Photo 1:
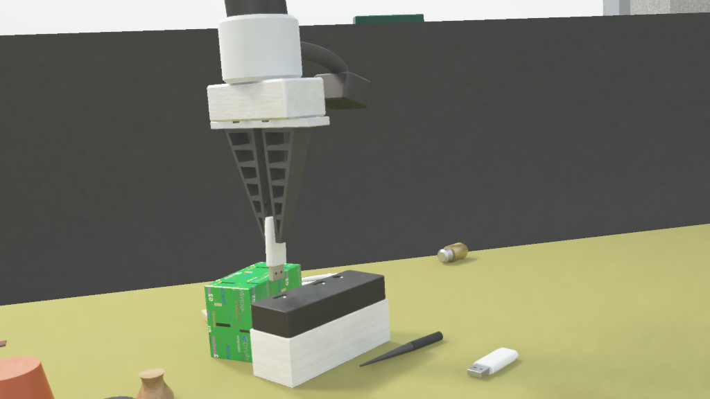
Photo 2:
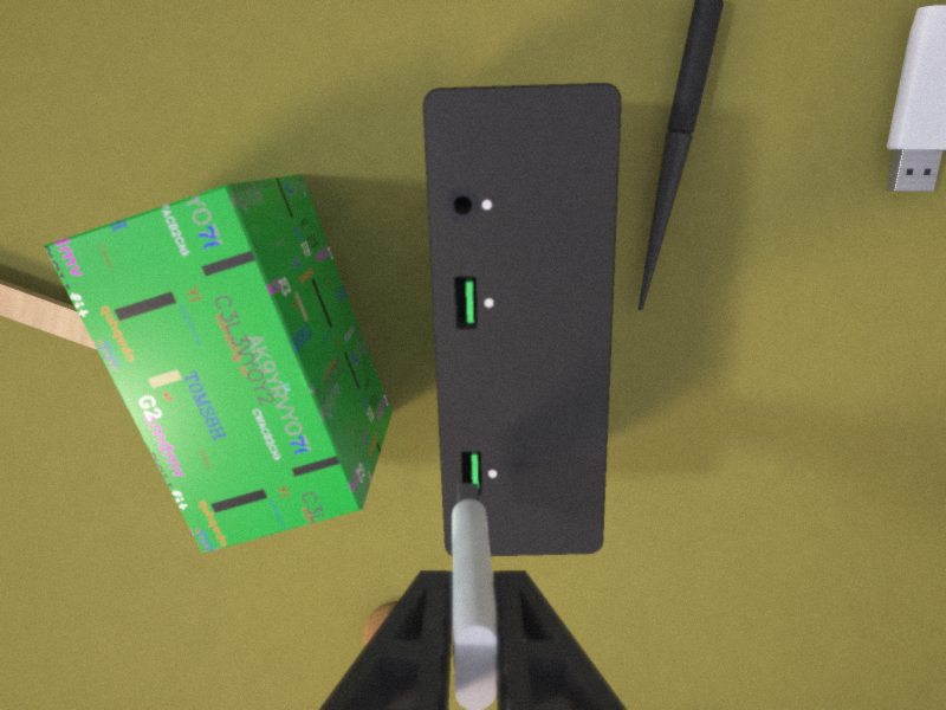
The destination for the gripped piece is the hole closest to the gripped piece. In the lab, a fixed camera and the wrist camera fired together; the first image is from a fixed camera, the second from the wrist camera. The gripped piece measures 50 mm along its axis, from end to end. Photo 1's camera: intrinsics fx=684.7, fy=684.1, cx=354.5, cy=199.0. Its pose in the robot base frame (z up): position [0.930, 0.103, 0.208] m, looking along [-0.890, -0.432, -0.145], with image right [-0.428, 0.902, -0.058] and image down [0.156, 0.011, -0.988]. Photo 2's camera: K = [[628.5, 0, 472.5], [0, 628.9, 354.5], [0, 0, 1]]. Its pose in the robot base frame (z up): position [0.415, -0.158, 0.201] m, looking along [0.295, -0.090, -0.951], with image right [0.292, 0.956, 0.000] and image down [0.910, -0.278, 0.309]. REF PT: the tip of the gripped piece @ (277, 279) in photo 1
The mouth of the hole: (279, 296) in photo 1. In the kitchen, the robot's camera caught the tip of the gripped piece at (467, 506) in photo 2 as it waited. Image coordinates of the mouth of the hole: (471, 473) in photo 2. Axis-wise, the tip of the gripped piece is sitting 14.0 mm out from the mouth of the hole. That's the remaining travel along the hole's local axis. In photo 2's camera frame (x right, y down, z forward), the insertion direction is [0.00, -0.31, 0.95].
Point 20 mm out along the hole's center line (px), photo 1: (278, 271)
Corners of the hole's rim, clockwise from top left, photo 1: (271, 298), (283, 294), (288, 294), (276, 299)
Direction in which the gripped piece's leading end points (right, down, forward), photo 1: [0.02, 0.99, 0.15]
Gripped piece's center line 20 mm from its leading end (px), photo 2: (470, 557)
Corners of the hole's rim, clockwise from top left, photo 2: (460, 451), (481, 451), (482, 495), (462, 495)
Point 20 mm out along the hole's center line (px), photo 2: (471, 517)
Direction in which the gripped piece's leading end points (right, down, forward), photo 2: [-0.03, -0.29, 0.96]
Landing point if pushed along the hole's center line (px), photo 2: (468, 476)
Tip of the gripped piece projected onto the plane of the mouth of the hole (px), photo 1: (278, 296)
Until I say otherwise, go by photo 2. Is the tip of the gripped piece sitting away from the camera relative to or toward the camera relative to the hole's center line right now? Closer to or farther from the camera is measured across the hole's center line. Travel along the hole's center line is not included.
Away
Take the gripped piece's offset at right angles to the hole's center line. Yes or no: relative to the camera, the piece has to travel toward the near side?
Yes
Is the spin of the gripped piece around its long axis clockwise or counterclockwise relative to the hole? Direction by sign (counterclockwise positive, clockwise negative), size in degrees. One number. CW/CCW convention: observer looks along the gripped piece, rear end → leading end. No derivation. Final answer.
-2
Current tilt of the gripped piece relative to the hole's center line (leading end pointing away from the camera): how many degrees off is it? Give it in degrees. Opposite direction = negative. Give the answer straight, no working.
1
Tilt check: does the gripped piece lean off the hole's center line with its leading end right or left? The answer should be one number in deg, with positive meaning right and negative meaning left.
-2
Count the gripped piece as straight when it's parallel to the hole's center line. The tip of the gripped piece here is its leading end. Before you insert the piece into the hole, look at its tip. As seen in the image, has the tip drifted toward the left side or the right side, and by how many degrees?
The left side, 2 degrees
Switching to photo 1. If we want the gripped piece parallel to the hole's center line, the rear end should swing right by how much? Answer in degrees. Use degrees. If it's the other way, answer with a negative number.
-2
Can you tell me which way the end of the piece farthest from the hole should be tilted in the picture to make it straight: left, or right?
Left
